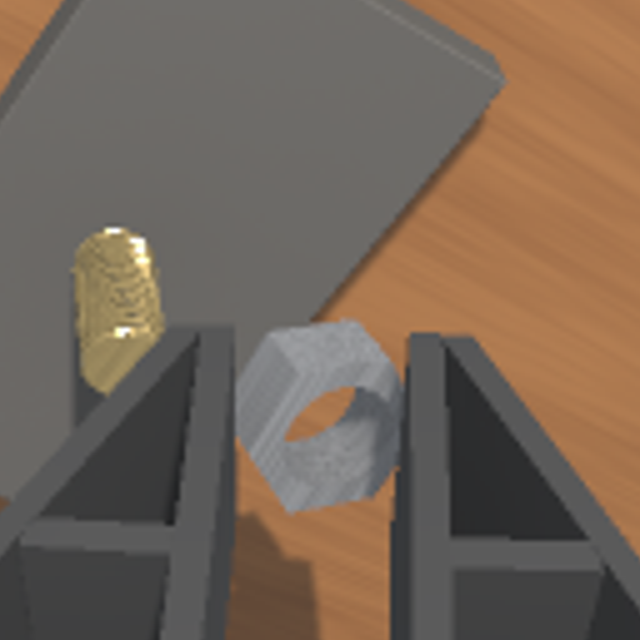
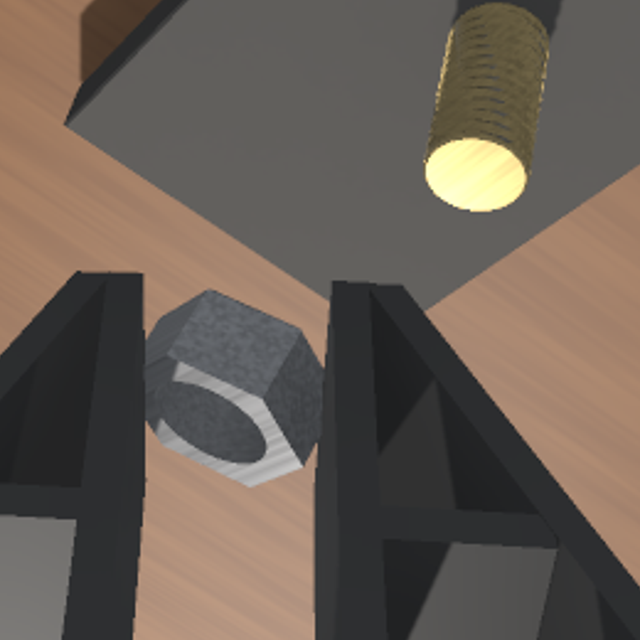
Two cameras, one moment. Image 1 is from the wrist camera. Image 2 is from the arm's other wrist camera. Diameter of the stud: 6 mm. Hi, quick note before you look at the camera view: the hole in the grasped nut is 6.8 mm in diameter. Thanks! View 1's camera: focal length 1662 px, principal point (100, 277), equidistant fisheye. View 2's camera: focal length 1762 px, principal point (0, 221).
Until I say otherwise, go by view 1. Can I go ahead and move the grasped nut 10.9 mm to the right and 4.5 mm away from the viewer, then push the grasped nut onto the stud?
No. That move goes the wrong way. Swing the grasped nut's rear end 15 degrees to the left and 5 degrees away from the viewer, pivoting on its leading end. Shift the grasped nut 10.9 mm to the left and 4.5 mm away from the viewer. Then guide it straight on.
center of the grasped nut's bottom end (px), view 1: (304, 392)
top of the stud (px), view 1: (124, 365)
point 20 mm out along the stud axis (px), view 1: (146, 581)
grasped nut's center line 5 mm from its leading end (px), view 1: (337, 436)
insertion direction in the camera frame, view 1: [-0.05, -0.58, 0.81]
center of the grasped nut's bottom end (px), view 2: (250, 353)
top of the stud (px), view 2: (475, 175)
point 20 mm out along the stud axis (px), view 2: (425, 453)
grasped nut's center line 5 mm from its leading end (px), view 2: (210, 422)
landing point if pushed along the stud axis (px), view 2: (288, 217)
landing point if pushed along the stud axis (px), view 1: (279, 285)
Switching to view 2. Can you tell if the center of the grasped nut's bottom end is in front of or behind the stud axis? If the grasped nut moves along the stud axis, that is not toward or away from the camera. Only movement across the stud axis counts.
behind
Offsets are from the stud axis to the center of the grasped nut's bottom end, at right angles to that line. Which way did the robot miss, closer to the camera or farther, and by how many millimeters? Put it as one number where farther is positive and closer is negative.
+6.5 mm
